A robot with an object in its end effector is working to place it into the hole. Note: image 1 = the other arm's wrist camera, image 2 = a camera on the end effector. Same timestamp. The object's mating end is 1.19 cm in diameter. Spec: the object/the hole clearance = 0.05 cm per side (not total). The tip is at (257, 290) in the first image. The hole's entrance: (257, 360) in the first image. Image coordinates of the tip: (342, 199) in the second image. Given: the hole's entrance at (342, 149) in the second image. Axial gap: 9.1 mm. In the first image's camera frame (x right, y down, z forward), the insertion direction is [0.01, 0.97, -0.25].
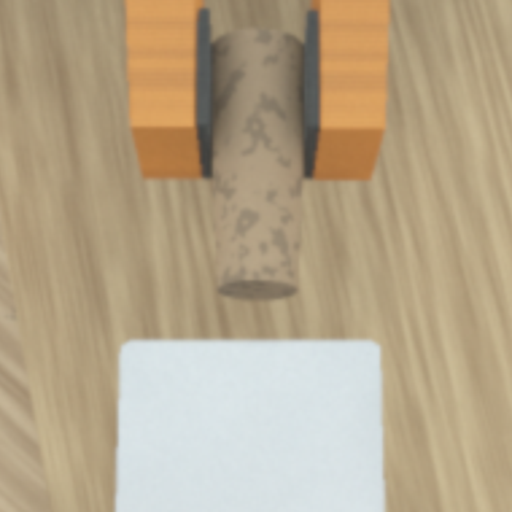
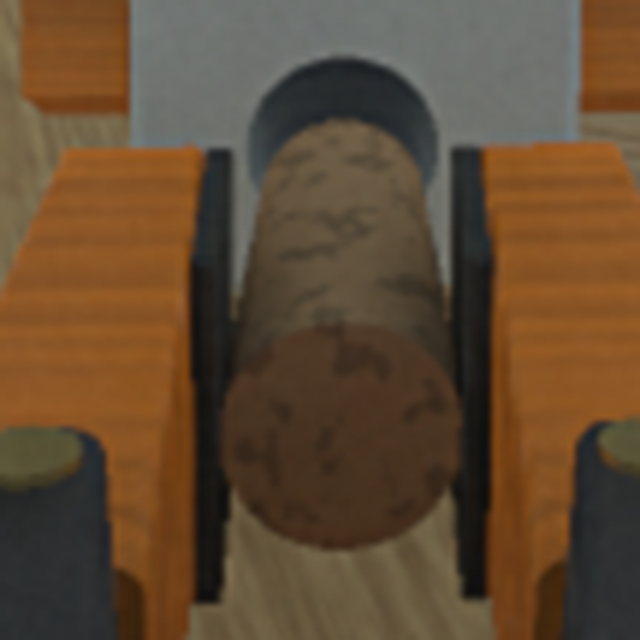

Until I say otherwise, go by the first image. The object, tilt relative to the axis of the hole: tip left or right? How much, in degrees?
0°
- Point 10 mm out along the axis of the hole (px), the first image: (257, 283)
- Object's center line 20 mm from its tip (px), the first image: (257, 144)
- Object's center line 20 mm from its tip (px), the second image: (342, 328)
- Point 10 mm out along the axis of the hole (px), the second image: (342, 204)
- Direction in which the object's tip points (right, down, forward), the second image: [-0.06, -0.16, 0.98]
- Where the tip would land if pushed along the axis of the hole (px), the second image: (342, 149)
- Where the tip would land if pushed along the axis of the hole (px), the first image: (257, 360)
